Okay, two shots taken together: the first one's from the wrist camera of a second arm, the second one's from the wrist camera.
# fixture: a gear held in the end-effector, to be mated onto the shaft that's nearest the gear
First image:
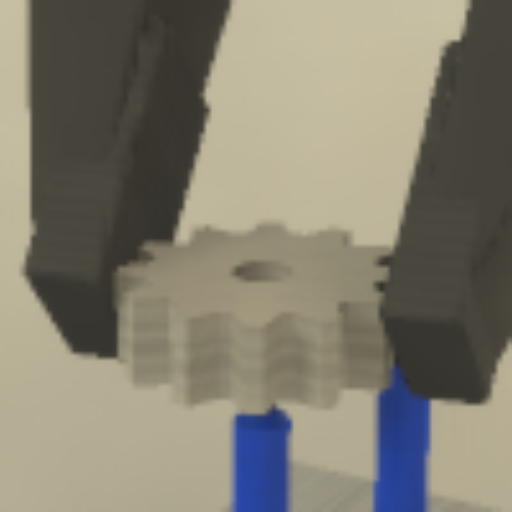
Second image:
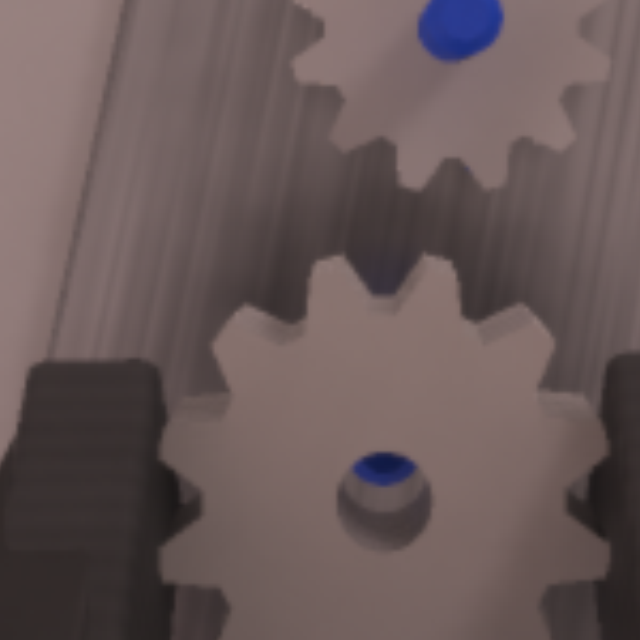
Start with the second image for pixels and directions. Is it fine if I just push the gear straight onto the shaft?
Yes. It's lined up and straight, so slide it straight on.
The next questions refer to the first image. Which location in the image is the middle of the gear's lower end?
(262, 357)
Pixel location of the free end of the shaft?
(261, 409)
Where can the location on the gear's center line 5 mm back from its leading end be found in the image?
(262, 314)
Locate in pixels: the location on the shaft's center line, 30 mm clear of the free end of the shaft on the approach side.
(264, 143)
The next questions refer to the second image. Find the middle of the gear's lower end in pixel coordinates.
(383, 466)
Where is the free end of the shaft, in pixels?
(383, 447)
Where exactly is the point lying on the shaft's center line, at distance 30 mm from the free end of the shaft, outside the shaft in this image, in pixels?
(384, 566)
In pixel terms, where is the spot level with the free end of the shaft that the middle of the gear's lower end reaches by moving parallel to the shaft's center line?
(383, 447)
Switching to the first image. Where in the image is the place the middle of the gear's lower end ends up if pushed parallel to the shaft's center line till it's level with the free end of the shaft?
(261, 409)
